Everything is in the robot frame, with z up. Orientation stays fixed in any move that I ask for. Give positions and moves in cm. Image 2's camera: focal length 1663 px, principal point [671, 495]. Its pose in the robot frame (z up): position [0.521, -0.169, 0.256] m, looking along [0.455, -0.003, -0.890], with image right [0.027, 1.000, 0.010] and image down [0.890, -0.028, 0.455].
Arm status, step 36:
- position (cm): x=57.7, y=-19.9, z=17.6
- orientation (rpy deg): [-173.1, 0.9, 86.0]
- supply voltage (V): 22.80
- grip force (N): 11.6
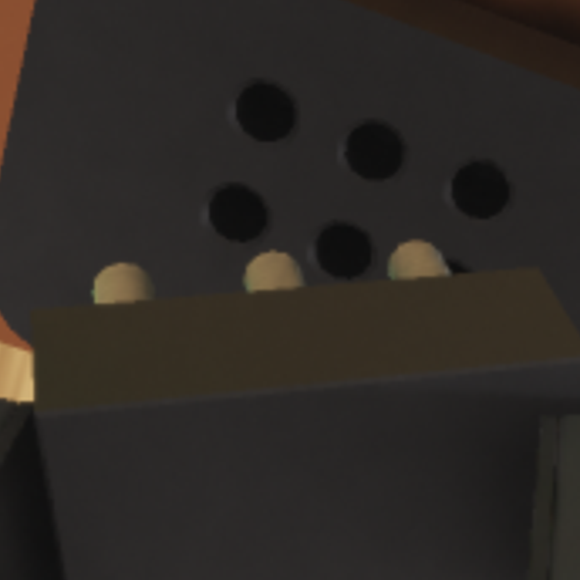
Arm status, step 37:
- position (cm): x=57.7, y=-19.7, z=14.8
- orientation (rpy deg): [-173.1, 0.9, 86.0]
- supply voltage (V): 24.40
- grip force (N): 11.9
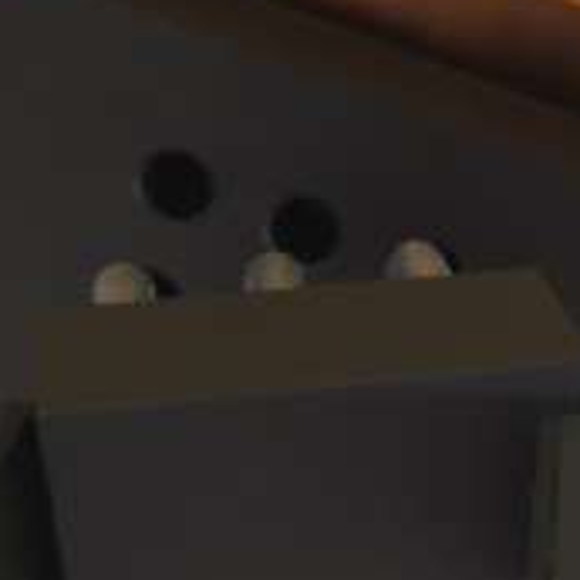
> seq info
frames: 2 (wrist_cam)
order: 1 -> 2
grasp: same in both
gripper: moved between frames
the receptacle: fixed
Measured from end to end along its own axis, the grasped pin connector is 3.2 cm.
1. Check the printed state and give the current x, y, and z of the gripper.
x=57.7, y=-19.7, z=14.8
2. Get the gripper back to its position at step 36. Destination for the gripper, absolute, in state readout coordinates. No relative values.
x=57.7, y=-19.9, z=17.6
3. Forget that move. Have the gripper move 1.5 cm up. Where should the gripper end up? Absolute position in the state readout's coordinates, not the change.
x=57.7, y=-19.7, z=16.3
